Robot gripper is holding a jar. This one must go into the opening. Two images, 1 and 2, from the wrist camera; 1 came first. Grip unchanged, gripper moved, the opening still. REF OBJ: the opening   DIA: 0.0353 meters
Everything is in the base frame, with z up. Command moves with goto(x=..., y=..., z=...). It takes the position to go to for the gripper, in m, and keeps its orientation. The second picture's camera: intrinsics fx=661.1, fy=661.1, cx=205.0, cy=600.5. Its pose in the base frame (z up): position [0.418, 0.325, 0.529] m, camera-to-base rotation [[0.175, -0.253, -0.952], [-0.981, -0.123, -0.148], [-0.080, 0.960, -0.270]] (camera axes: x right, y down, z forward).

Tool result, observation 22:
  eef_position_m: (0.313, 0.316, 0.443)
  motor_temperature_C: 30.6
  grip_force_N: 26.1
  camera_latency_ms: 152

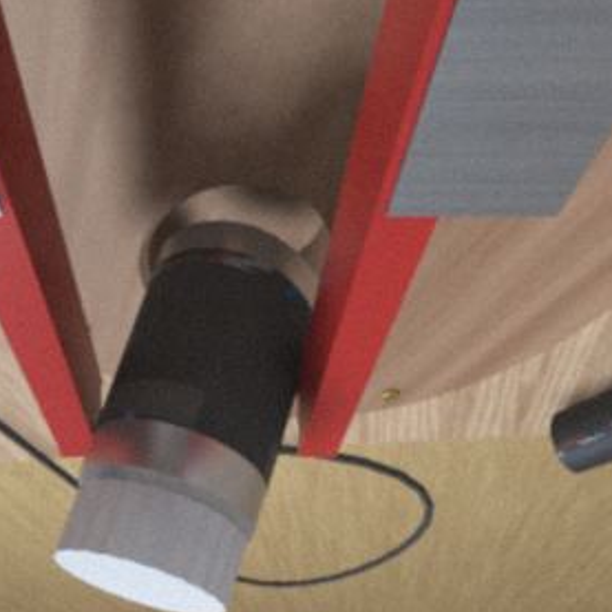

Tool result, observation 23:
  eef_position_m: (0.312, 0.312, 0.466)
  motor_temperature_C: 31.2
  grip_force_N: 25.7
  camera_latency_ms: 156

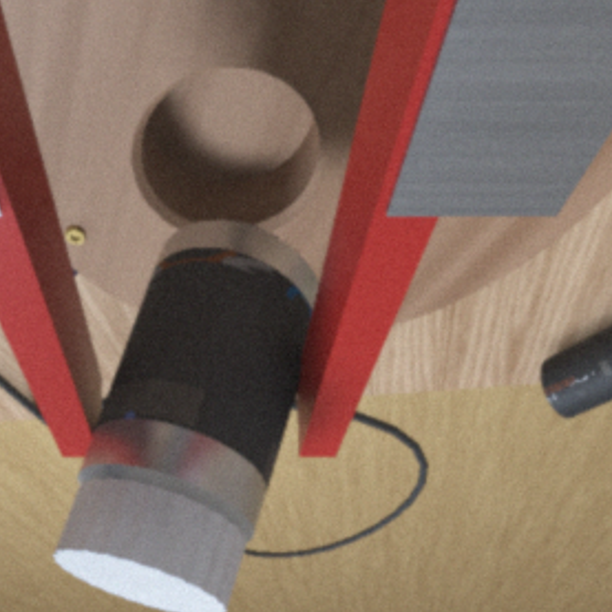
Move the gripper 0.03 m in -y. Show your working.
Now at (0.312, 0.312, 0.466)
Move by (0.000, -0.030, 0.000)
x: 0.312 + 0.000 = 0.312
y: 0.312 - 0.030 = 0.282
z: 0.466 + 0.000 = 0.466
=> goto(x=0.312, y=0.282, z=0.466)

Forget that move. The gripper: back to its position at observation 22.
goto(x=0.313, y=0.316, z=0.443)

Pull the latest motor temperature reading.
31.2 C
